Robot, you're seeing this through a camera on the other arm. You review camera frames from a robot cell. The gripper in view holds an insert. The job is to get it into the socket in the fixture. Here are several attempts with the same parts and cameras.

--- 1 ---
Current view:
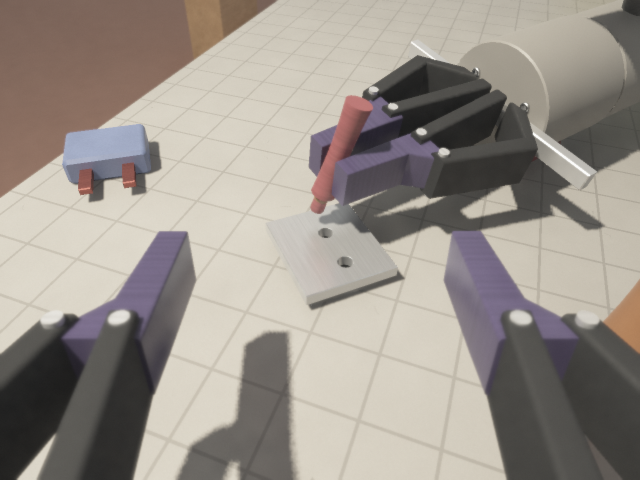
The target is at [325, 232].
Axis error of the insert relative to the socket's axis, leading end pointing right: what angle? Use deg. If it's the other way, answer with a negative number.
-16
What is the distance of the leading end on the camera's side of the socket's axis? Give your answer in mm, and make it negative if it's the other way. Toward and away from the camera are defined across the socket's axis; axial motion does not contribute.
-7.3
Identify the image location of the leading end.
[316, 209]
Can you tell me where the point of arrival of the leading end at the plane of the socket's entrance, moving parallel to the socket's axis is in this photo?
[316, 222]

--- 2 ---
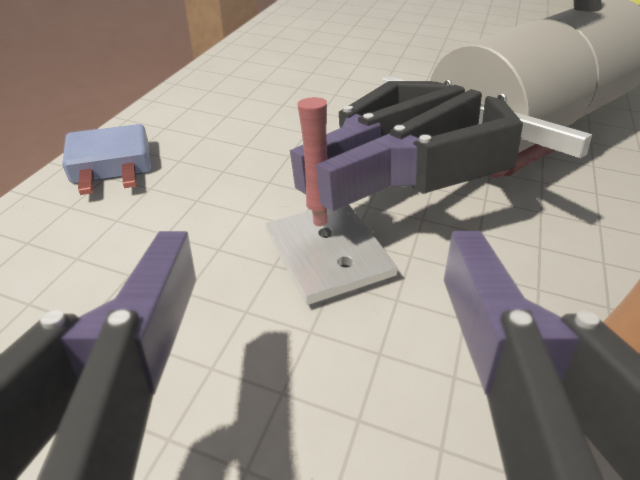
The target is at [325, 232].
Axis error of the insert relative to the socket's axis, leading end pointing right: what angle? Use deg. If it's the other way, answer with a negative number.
5
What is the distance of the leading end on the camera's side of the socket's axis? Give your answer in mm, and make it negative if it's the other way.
2.2
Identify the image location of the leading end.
[320, 222]
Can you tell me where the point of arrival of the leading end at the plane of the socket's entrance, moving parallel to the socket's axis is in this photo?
[319, 235]

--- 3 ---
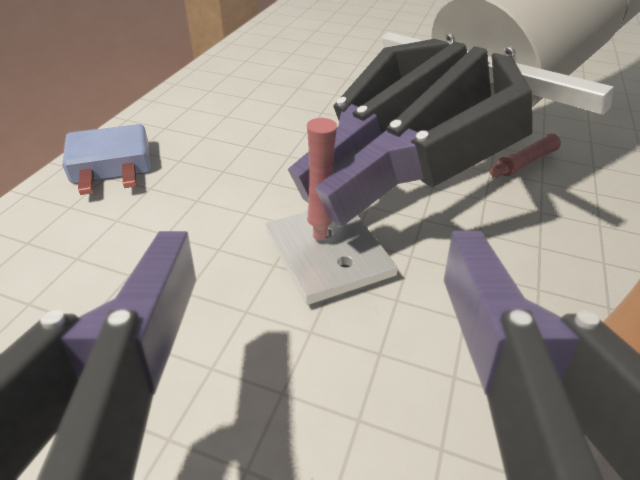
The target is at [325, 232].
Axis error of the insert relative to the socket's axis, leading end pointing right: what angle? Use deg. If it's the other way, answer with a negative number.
0
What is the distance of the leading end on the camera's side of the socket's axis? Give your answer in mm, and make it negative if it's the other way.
5.6
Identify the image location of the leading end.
[319, 235]
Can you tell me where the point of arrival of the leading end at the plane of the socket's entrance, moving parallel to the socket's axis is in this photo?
[319, 240]
